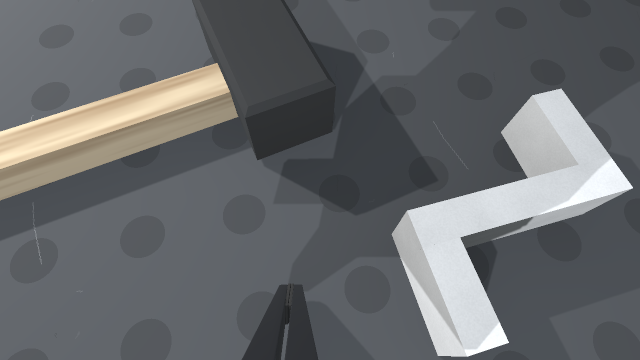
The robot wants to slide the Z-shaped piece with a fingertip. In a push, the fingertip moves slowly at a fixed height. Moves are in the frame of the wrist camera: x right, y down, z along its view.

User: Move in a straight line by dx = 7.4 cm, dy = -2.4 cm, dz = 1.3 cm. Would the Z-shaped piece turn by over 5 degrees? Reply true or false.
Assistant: false

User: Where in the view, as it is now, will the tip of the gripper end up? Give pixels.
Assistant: [446, 234]

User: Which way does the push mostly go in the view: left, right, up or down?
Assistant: right
